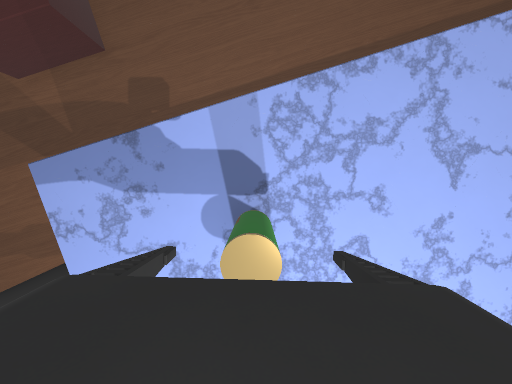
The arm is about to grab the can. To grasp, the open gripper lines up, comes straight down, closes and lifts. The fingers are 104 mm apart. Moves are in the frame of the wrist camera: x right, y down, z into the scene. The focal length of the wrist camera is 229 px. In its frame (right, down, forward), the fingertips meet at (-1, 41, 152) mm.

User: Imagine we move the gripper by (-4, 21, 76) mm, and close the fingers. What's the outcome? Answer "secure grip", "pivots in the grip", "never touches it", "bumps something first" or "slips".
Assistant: secure grip

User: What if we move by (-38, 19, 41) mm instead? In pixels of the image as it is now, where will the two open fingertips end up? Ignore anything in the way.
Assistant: (148, 261) and (271, 264)

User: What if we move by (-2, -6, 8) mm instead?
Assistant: (177, 238) and (326, 243)

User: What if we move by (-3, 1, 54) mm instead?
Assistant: (193, 236) and (309, 239)

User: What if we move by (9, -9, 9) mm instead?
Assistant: (193, 234) and (341, 239)

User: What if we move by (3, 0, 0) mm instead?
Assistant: (180, 251) and (336, 255)

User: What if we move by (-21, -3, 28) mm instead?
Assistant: (162, 238) and (294, 242)

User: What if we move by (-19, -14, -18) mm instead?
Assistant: (132, 235) and (310, 240)

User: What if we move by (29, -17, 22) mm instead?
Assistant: (224, 221) and (361, 224)
